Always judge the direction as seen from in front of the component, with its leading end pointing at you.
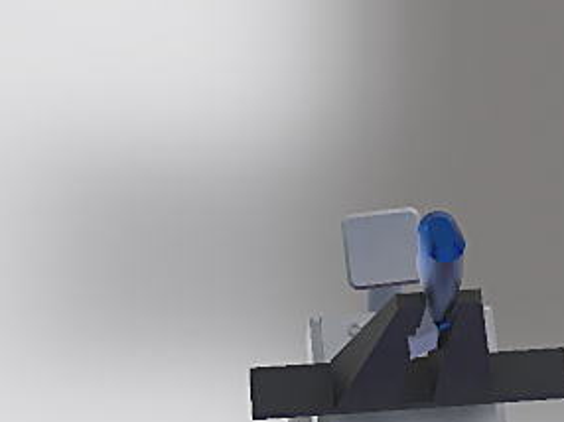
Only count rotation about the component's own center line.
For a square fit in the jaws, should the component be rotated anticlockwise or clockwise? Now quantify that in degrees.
20° clockwise
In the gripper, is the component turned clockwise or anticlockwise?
anticlockwise
